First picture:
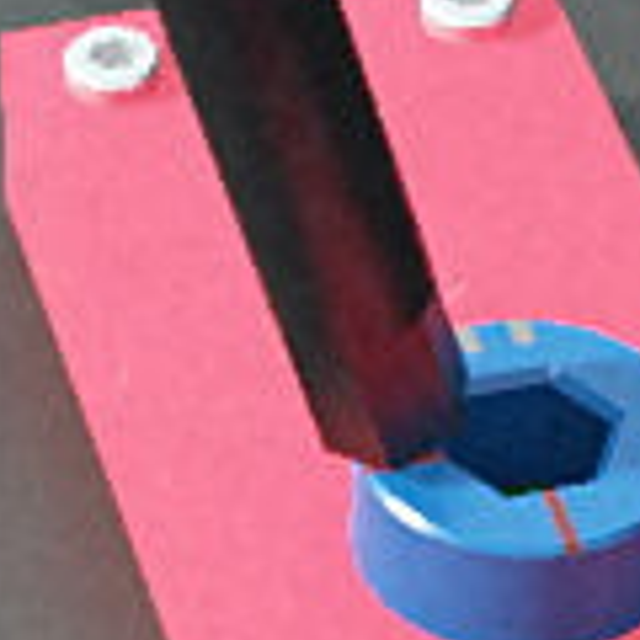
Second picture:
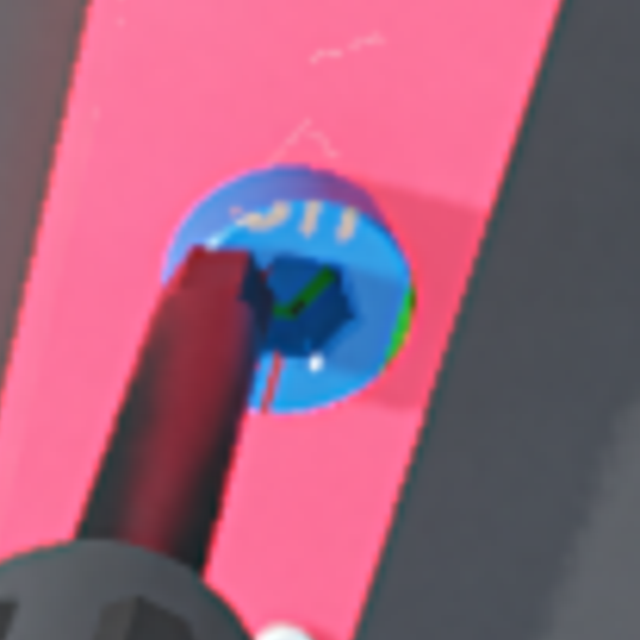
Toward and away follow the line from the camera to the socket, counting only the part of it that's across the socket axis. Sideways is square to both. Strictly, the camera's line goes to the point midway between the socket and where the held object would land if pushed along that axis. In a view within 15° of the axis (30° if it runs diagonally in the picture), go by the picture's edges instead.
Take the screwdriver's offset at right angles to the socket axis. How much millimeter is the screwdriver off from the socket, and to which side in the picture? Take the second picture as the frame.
5 mm to the left

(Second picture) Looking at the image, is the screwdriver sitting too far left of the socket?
Yes

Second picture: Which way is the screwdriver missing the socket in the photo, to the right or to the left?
It's missing it to the left.

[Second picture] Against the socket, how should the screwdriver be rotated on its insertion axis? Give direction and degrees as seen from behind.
Clockwise 10°

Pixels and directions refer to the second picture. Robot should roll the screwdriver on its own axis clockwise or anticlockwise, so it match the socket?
clockwise

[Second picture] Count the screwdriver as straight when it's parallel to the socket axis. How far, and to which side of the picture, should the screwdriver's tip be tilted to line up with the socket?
14° to the left

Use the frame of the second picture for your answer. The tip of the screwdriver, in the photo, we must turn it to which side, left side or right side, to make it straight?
left

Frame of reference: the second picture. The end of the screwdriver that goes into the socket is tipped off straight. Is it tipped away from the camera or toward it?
away

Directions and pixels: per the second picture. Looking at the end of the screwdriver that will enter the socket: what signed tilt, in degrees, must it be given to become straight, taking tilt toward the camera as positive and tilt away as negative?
9°

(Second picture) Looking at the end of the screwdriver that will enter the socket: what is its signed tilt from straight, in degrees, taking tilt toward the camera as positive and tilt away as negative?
-9°

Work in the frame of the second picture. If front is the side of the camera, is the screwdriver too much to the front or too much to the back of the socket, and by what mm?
Too much to the front, 5 mm.

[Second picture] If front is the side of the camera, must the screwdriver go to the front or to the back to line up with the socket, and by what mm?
To the back, 5 mm.
